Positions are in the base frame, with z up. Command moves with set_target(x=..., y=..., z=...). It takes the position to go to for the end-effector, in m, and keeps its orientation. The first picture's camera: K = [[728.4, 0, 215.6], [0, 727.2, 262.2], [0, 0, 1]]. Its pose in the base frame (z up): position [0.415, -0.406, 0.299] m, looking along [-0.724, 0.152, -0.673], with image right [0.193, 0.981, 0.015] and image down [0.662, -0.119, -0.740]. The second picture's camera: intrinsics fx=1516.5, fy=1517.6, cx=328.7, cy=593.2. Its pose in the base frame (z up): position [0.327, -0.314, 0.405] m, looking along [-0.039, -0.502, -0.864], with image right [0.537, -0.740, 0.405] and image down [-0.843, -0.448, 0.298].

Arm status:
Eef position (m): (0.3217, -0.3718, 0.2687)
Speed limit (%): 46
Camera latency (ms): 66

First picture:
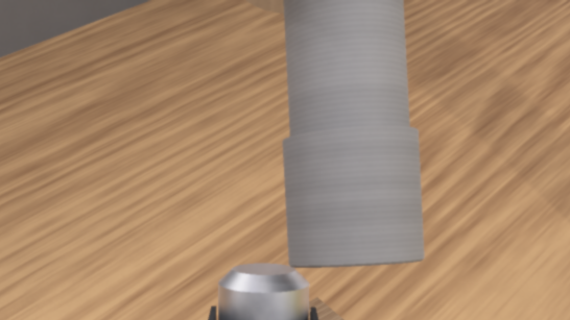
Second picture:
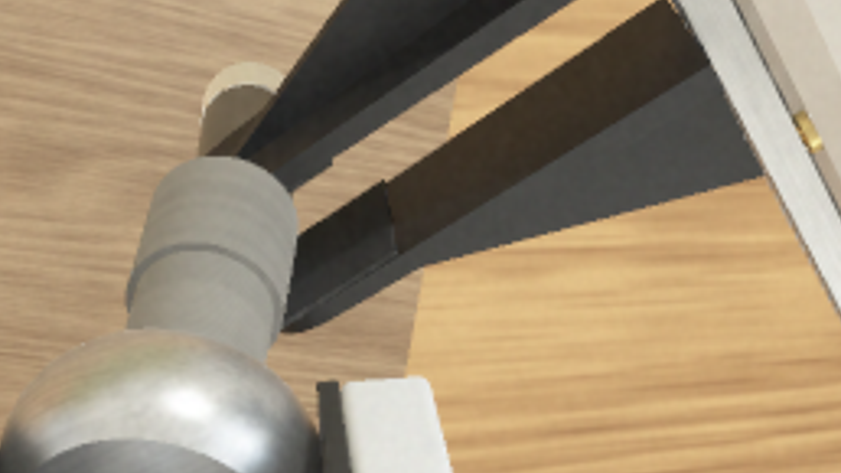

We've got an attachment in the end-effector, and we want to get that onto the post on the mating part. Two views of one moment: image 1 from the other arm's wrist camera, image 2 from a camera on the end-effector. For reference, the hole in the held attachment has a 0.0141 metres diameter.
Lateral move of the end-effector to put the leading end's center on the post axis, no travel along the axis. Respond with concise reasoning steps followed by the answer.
Now at (0.3217, -0.3718, 0.2687)
Move by (-0.0096, -0.0096, -0.0049)
x: 0.3217 - 0.0096 = 0.3121
y: -0.3718 - 0.0096 = -0.3814
z: 0.2687 - 0.0049 = 0.2638
So: set_target(x=0.3121, y=-0.3814, z=0.2638)
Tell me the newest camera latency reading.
66 ms
